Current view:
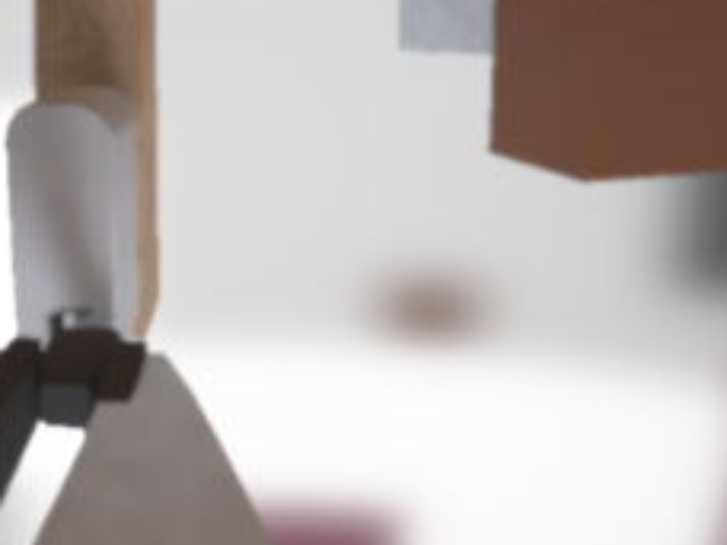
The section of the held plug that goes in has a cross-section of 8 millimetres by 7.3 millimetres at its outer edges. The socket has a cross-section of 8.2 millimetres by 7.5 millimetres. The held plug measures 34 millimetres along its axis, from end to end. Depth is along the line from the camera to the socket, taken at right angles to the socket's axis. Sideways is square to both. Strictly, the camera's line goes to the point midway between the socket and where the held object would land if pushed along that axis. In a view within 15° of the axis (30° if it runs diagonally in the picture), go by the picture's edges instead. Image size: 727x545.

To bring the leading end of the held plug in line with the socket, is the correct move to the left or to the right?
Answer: Left

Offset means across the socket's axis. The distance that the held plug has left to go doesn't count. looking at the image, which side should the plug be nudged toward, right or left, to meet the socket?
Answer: left

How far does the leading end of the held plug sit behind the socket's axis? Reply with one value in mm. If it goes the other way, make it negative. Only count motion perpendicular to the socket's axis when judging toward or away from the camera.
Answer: -3.1

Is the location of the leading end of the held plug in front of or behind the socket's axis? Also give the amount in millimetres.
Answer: In front, 3.1 mm

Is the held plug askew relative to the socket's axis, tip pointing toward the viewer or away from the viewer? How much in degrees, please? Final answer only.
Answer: Away, 3°

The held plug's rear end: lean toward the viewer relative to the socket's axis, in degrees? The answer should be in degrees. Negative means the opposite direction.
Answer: 3

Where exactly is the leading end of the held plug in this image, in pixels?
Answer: [98, 333]

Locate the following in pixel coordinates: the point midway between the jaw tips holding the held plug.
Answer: [79, 377]

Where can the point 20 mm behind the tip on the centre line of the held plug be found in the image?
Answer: [81, 373]

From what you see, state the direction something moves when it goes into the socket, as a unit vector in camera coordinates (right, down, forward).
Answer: [0.04, -0.17, 0.98]

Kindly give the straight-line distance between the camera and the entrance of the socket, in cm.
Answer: 16.5 cm

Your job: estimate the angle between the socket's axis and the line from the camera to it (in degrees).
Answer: 25°

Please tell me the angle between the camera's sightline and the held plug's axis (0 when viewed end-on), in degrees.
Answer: 21°

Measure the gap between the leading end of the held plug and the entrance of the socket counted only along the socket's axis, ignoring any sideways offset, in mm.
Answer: 1.5 mm

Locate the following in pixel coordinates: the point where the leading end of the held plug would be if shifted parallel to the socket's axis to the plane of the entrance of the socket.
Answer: [99, 330]

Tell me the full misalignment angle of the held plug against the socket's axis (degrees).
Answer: 3°
